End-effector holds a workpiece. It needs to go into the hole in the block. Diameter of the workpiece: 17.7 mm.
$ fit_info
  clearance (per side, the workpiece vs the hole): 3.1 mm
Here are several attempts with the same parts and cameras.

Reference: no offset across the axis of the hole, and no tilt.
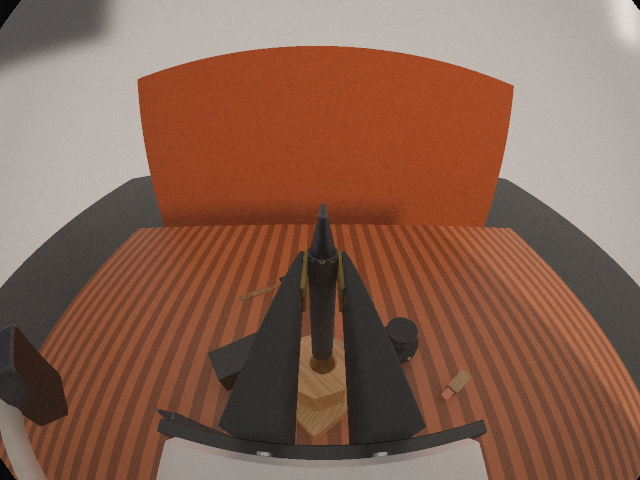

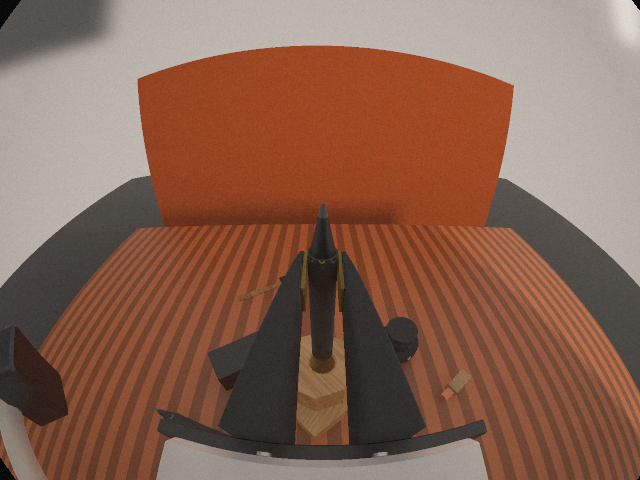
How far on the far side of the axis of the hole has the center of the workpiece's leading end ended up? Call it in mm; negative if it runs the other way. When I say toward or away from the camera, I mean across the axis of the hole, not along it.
0.1
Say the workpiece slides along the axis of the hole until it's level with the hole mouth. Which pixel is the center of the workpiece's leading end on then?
(322, 361)
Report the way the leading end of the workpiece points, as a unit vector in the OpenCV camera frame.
[-0.01, 0.84, 0.54]
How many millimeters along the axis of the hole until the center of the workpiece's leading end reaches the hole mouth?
16.6 mm

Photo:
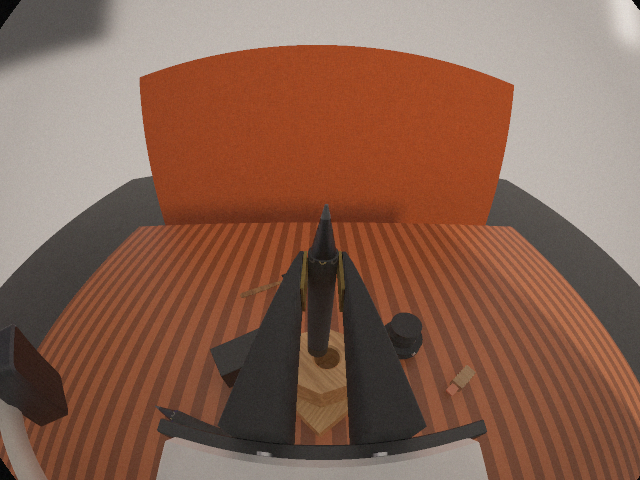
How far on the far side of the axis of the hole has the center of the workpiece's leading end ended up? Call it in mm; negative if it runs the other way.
1.2
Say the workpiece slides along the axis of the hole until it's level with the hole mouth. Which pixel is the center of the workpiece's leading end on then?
(317, 355)
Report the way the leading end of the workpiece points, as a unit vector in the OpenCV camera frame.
[-0.06, 0.82, 0.57]
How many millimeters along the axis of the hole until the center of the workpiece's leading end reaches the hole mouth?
11.2 mm

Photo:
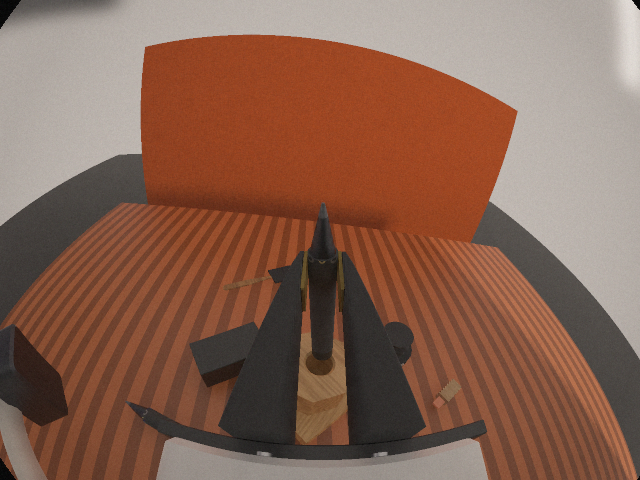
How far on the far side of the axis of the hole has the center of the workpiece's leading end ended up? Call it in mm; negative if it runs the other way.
9.3
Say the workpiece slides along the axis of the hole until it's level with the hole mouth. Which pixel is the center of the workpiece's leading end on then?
(321, 354)
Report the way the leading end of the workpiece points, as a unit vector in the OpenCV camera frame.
[-0.01, 0.84, 0.54]
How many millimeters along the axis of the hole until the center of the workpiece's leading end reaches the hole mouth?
2.6 mm

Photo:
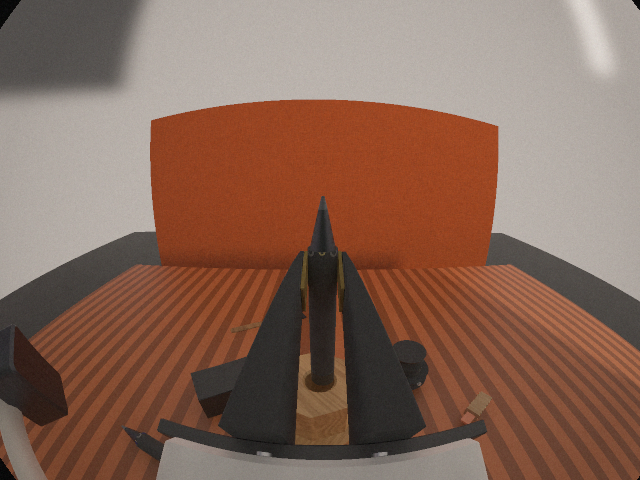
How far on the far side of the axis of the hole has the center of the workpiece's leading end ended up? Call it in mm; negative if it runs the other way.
-0.1
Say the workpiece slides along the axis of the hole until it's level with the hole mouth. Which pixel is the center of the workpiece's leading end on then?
(322, 379)
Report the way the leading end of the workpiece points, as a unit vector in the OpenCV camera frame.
[-0.01, 0.96, 0.27]
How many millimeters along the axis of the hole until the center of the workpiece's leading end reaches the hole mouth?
1.8 mm

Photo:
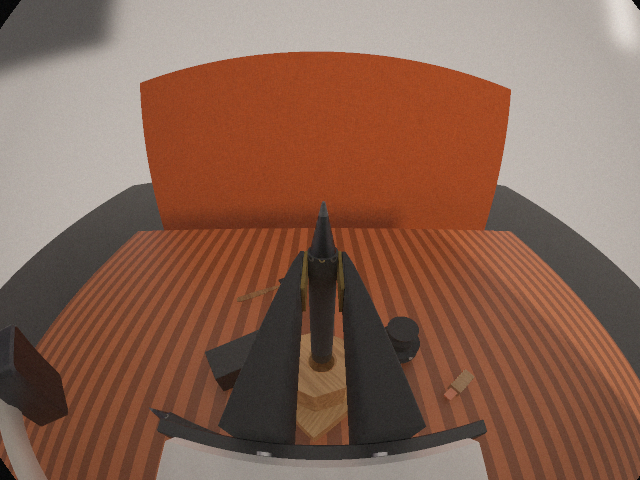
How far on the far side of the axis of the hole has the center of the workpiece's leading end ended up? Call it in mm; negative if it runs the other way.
-2.1
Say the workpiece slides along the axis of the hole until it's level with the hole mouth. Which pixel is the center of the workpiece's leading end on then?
(321, 362)
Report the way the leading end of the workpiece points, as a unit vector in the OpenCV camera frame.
[-0.02, 0.86, 0.51]
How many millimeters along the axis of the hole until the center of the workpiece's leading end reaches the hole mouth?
10.5 mm
